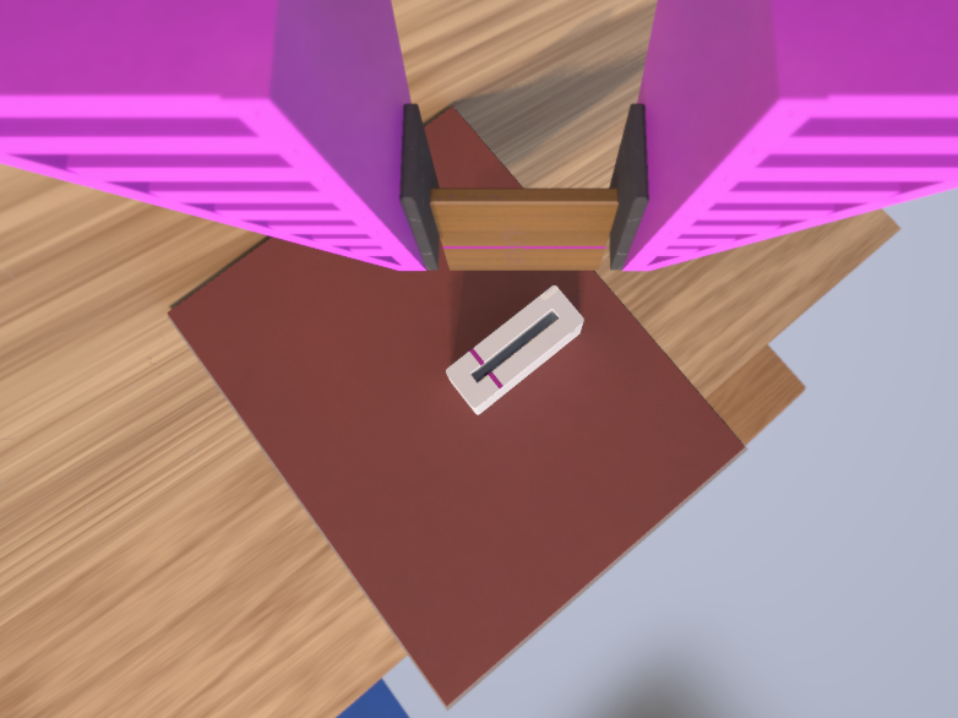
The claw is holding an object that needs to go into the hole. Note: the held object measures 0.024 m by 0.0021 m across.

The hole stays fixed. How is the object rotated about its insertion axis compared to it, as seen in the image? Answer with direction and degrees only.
clockwise 39 degrees

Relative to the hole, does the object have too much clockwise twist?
Yes.

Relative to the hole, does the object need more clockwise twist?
No.

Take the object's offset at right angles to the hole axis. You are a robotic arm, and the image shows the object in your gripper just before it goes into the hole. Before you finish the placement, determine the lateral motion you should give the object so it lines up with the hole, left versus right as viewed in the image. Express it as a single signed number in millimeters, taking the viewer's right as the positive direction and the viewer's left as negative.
-2.1 mm

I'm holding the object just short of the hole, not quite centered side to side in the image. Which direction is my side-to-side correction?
Leftward.
